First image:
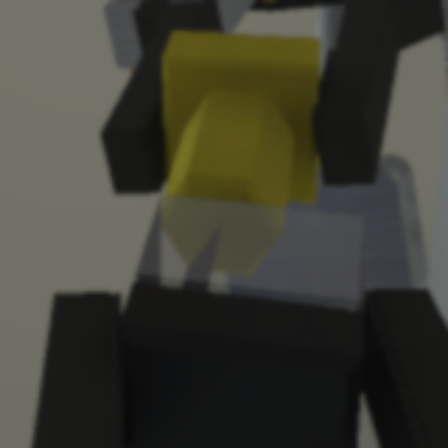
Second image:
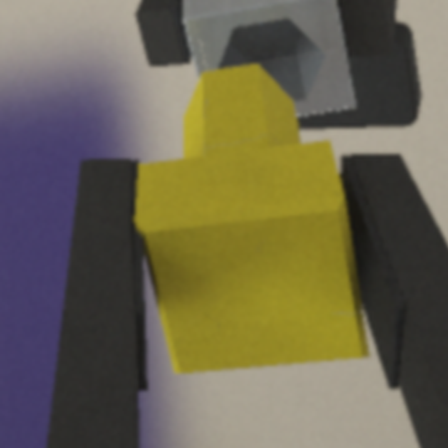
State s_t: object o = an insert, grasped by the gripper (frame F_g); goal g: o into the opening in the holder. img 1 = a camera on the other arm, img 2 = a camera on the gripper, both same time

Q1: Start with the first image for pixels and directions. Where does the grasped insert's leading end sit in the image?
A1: (218, 229)
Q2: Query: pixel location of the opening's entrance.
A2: (257, 279)
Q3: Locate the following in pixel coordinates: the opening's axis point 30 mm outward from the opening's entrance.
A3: (274, 162)
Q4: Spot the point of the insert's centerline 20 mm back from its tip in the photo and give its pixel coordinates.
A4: (233, 156)
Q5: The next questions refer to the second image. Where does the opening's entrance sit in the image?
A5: (270, 64)
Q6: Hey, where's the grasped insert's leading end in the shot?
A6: (237, 104)
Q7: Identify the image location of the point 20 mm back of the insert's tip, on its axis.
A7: (245, 186)
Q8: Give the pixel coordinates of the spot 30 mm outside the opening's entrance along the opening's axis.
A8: (288, 179)
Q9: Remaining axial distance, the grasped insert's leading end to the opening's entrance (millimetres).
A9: 8.8 mm
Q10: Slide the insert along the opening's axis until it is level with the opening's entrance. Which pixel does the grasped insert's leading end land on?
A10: (234, 75)
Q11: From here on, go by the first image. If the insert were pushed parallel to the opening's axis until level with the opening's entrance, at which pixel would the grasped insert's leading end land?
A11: (209, 267)
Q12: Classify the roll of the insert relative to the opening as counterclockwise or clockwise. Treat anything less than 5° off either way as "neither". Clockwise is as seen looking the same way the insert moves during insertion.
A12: neither
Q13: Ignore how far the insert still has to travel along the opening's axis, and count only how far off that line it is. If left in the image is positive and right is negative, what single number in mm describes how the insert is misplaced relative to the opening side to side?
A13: +6.3 mm
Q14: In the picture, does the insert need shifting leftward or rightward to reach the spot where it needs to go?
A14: It needs shifting rightward.
